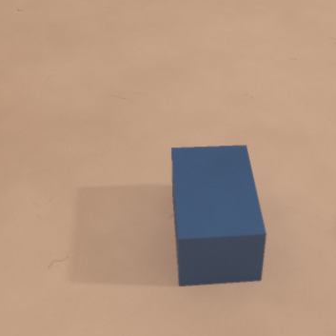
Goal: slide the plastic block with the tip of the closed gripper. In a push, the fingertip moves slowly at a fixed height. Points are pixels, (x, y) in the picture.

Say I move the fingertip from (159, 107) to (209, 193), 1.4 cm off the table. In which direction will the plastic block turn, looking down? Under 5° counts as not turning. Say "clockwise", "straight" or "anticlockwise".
straight
